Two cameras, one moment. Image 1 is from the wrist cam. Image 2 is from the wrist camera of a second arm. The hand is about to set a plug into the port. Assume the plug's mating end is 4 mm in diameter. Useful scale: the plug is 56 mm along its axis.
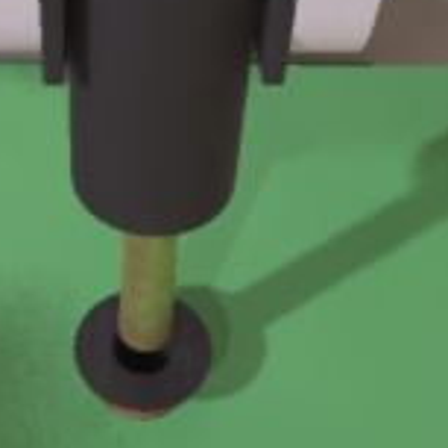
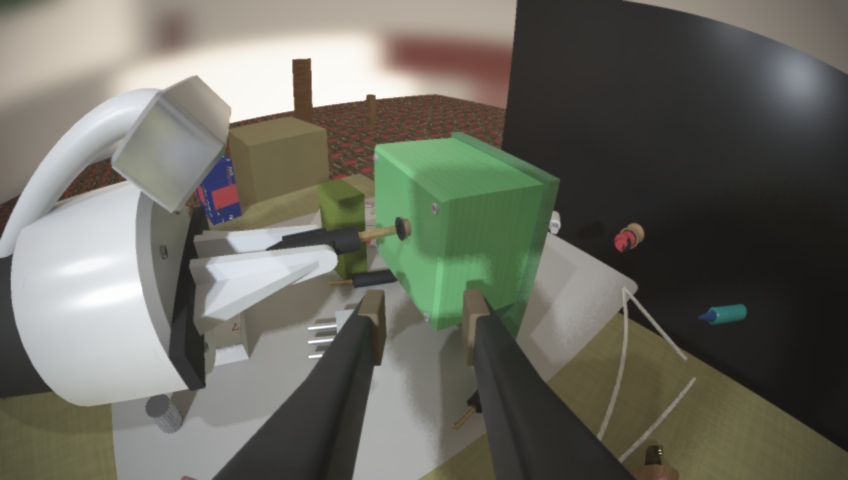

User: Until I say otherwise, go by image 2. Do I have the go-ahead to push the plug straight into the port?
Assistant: Yes. It's lined up and straight, so guide it straight in.
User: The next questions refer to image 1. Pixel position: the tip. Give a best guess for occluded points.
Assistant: [144, 332]
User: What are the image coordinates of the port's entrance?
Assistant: [142, 347]
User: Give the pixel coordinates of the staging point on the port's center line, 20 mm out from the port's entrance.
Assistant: [153, 171]
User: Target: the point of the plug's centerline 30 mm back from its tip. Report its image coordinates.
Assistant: [160, 28]
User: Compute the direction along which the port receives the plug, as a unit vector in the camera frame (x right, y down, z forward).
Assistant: [-0.02, 0.77, 0.63]
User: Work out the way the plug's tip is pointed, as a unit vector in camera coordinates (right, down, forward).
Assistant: [-0.01, 0.77, 0.64]
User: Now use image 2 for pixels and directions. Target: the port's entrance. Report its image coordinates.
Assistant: [399, 228]
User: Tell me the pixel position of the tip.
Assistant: [395, 229]
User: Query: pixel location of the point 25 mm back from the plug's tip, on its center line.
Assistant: [340, 241]
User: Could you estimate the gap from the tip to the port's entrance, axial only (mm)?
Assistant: 2.0 mm
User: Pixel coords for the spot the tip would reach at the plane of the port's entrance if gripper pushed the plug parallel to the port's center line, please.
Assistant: [399, 228]
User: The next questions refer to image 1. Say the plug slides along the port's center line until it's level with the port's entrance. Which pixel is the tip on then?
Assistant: [144, 347]
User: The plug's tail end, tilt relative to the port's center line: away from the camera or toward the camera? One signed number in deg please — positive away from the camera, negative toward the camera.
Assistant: 0
